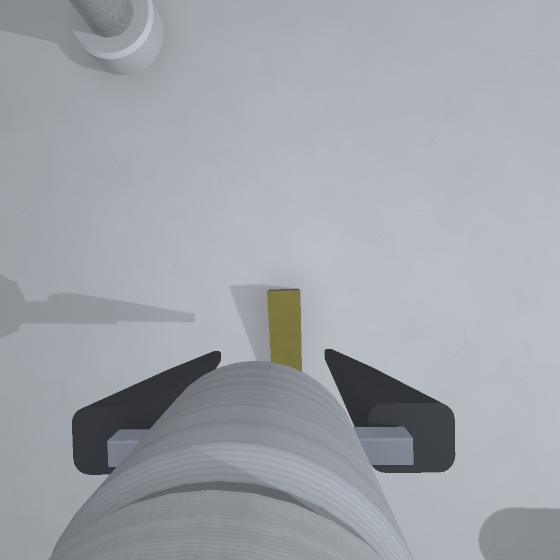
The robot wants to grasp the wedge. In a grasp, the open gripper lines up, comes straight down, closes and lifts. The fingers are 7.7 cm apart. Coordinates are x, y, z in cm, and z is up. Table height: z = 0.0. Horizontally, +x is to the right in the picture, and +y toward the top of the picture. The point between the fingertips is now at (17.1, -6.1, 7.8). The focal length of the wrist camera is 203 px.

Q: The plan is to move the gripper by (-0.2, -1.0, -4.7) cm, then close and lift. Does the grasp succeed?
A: No.

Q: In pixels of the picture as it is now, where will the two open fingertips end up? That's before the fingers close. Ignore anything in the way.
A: (233, 347) and (312, 346)

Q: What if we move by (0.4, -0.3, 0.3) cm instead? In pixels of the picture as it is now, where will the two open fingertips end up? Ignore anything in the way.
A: (225, 361) and (330, 359)

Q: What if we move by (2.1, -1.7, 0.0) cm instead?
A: (248, 379) and (352, 377)

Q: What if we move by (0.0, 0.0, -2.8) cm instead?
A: (230, 343) and (318, 342)

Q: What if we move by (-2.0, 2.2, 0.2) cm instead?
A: (193, 327) and (298, 325)
